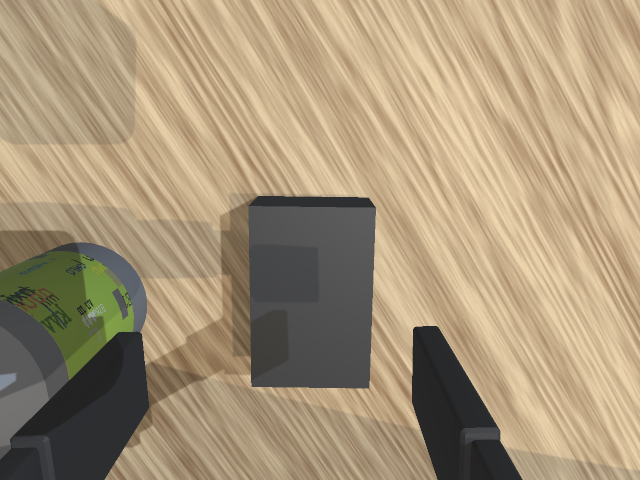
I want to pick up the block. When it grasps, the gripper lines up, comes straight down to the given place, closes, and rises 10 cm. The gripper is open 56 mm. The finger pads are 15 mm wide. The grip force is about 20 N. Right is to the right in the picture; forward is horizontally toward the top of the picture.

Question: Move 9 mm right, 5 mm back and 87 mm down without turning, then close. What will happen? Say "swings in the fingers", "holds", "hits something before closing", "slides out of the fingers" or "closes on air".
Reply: holds

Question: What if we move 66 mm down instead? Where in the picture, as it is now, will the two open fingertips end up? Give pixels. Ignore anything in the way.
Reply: (211, 281) and (378, 277)

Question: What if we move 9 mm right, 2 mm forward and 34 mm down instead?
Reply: (219, 307) and (422, 303)

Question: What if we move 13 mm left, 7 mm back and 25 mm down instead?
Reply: (130, 353) and (344, 349)

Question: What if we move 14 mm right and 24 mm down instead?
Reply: (231, 328) and (449, 324)
